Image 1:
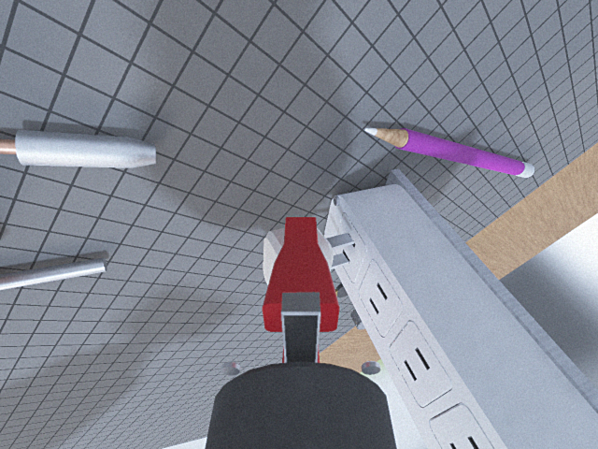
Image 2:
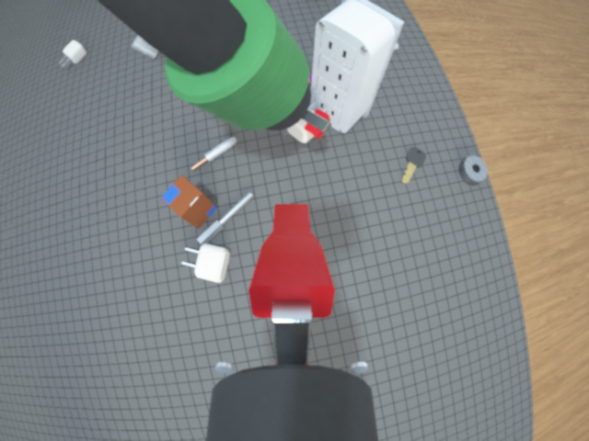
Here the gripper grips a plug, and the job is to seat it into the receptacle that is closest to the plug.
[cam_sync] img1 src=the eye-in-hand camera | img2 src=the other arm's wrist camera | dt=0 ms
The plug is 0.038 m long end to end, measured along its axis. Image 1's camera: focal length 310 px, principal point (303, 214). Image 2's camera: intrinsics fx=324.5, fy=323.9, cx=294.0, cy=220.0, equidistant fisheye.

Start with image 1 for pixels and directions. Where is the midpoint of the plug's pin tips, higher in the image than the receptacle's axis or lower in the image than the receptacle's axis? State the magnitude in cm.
0.0 cm

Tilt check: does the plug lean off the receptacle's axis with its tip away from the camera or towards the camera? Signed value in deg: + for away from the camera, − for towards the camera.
6

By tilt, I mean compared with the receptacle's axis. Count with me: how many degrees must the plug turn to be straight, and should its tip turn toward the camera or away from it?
6 degrees, toward the camera.

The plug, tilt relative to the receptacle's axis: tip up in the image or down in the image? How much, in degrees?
up, 1°

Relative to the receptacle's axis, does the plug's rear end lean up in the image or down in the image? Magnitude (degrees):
down, 1°

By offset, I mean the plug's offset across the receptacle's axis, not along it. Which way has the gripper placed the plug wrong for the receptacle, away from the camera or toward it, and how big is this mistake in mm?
Toward the camera, 5 mm.

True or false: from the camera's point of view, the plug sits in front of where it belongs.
True

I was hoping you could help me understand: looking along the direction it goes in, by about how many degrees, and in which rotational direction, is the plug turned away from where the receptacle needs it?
9° counterclockwise

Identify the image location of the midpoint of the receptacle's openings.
(348, 248)

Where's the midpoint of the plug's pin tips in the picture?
(348, 248)

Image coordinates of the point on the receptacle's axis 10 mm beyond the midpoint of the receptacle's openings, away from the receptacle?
(329, 253)

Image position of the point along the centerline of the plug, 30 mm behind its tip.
(290, 265)

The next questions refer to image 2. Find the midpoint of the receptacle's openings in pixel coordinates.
(327, 109)

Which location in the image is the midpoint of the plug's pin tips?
(322, 106)

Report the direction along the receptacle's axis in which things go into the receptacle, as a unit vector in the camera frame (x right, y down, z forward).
[0.65, -0.74, 0.16]

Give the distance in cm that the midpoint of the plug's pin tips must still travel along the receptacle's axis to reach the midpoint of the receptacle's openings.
0.2 cm

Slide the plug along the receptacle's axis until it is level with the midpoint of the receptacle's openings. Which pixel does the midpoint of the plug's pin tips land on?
(324, 105)

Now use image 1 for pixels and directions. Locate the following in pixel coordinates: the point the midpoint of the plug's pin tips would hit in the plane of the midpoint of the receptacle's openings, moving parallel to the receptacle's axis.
(352, 247)

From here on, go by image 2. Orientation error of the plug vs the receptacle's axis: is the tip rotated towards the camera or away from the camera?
away
